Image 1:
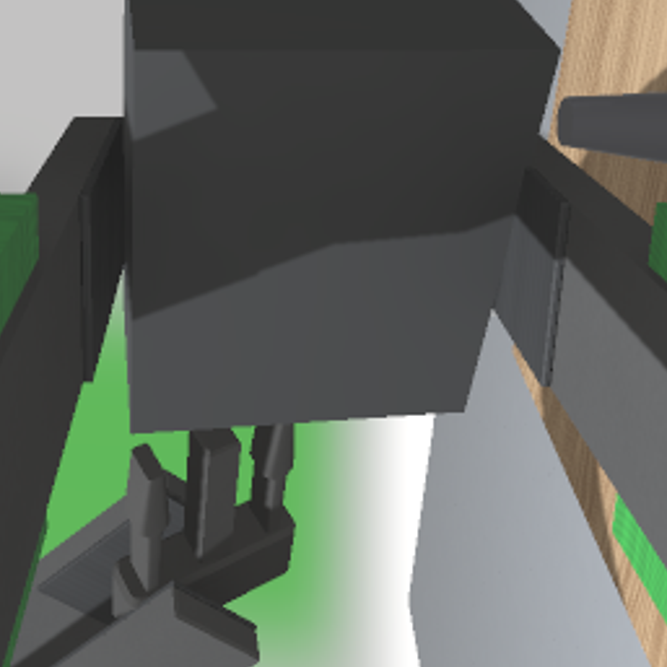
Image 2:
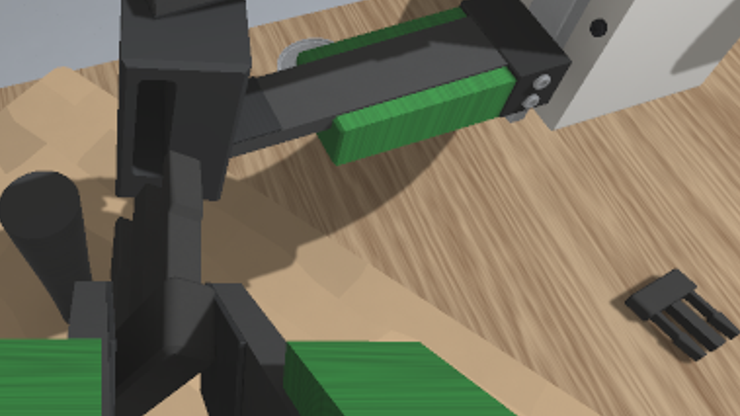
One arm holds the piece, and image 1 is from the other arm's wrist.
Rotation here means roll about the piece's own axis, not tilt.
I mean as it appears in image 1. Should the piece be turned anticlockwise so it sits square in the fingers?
no

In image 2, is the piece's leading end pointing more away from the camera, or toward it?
away

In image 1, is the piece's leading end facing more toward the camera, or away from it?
toward

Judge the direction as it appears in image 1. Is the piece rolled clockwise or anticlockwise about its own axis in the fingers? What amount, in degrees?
anticlockwise, 22°
